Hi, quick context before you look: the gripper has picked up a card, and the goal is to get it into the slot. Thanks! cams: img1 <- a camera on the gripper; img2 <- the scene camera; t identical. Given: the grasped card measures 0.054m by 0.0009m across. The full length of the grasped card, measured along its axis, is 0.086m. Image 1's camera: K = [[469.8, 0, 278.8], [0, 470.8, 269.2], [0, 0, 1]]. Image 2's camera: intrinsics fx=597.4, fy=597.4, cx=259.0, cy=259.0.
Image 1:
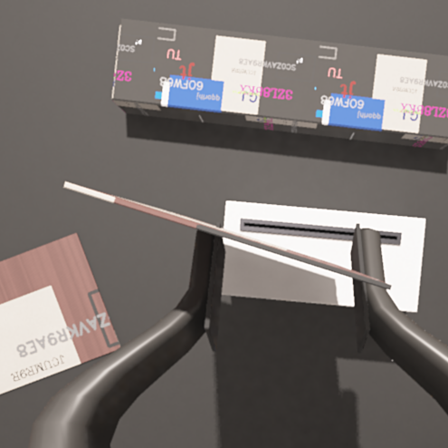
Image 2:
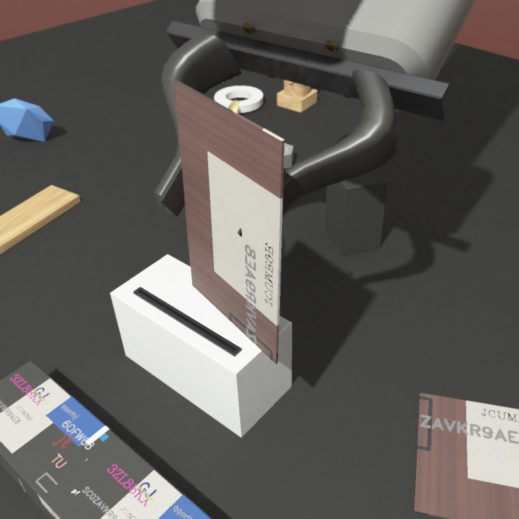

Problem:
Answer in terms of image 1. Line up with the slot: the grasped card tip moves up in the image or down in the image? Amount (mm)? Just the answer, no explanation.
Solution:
3.9 mm up

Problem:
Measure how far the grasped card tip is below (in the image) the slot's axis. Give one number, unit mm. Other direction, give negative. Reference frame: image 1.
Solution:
3.9

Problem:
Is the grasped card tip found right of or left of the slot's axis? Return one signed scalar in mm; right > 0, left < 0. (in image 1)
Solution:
-21.1

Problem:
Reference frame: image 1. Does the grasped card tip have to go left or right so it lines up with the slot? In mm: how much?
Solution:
21.1 mm right

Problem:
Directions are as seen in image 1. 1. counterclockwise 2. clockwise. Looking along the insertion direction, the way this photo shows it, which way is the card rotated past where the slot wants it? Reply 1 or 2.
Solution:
2

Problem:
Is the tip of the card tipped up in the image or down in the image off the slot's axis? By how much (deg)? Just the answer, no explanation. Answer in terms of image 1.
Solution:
2° up

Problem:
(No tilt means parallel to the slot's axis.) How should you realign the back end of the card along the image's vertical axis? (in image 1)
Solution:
Tilt it up

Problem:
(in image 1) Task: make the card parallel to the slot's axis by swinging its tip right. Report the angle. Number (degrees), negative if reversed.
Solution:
-1

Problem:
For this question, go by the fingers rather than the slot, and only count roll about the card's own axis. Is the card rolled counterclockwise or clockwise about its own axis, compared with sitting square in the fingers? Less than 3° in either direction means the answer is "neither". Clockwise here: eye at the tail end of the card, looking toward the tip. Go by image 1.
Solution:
clockwise
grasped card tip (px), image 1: (259, 241)
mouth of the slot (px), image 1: (320, 231)
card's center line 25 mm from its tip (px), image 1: (254, 240)
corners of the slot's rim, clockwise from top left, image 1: (246, 222), (394, 235), (394, 239), (246, 226)
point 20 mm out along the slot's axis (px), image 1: (326, 226)
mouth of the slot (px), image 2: (184, 318)
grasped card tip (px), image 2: (231, 321)
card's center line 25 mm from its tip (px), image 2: (229, 270)
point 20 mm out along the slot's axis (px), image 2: (178, 280)
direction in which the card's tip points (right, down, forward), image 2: [0.00, 0.79, 0.61]
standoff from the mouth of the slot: 6.2 mm
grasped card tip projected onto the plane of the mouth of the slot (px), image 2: (232, 333)
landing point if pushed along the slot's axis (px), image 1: (260, 242)

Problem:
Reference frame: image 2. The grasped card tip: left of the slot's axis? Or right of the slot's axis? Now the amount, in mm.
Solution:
18.1 mm right

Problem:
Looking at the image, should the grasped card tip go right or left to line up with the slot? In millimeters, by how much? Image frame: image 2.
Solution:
18.1 mm left

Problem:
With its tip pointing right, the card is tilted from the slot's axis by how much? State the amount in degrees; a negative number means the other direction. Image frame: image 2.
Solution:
-2
